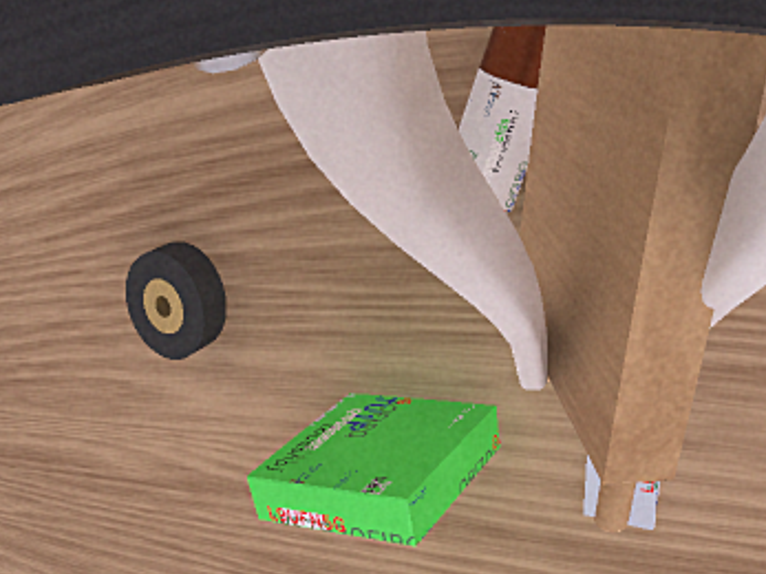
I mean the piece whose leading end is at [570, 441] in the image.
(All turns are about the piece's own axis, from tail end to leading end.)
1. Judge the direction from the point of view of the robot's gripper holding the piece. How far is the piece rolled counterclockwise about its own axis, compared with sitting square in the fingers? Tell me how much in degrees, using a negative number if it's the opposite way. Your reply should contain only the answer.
+18
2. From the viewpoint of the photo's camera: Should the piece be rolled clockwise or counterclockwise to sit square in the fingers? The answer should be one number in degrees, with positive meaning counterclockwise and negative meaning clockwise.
-18
